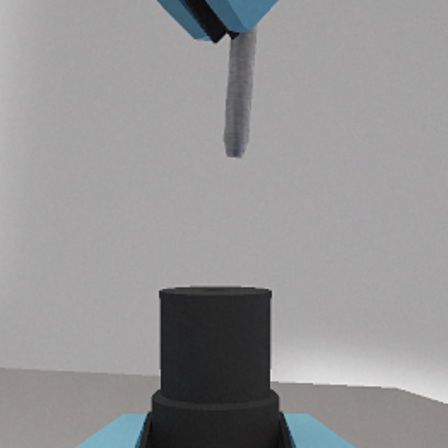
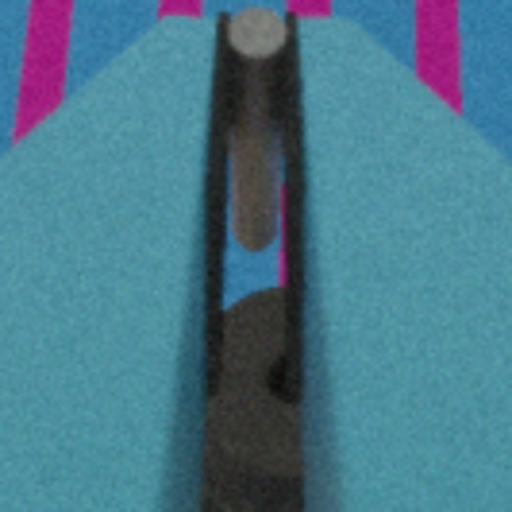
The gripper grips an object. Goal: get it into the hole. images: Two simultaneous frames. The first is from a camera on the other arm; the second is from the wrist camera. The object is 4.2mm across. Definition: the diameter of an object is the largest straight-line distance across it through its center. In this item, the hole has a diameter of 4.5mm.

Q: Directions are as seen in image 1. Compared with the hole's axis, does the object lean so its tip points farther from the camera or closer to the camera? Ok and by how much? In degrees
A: 1 degree closer
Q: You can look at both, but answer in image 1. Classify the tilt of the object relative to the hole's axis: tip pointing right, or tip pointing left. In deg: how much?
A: 4 degrees left
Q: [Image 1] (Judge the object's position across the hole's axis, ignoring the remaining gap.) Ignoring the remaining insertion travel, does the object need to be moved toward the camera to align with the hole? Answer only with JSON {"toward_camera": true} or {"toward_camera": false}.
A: {"toward_camera": true}
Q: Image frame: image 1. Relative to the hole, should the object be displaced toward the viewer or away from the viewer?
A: Toward the viewer
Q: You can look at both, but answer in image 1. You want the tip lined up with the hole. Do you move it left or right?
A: Left
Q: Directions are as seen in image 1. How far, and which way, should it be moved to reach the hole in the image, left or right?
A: 3.1 mm left
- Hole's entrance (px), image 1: (215, 290)
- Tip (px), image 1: (234, 156)
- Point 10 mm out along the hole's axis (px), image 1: (215, 227)
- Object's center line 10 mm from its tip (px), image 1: (239, 93)
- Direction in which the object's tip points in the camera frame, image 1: [-0.07, 0.98, 0.17]
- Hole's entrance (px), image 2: (289, 377)
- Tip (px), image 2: (255, 238)
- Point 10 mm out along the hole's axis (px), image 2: (288, 344)
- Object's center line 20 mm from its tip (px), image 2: (256, 127)
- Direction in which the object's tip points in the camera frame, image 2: [0.01, 0.55, 0.84]
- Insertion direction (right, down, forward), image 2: [0.04, 0.49, 0.87]
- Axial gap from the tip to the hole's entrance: 21.4 mm
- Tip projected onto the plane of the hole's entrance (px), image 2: (260, 320)
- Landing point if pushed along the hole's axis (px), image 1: (234, 287)
